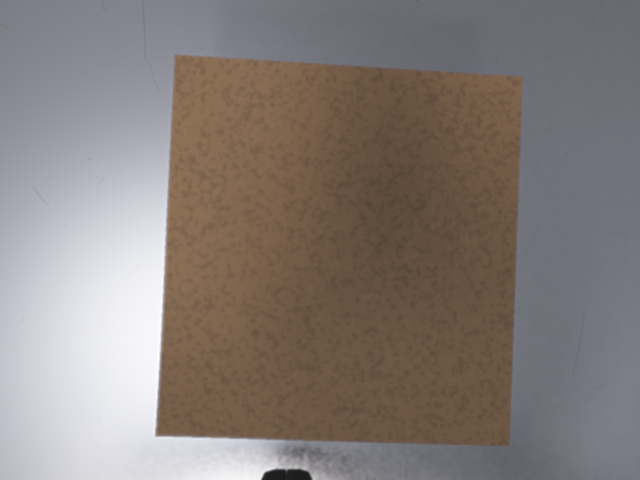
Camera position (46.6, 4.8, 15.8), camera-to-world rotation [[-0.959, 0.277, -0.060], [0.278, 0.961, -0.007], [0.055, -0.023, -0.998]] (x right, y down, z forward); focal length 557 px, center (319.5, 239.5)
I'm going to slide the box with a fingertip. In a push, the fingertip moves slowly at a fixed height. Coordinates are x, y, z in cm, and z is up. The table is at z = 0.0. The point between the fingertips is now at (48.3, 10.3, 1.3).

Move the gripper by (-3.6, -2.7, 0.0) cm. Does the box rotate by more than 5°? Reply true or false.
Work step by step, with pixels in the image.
The push goes from (286, 476) to (390, 336).
In the image, it goes mostly up.
The center of mass is at (333, 252).
The push's line passes right of the center of mass.
Pushing up, right of the center of mass, turns it counterclockwise.
Answer: true
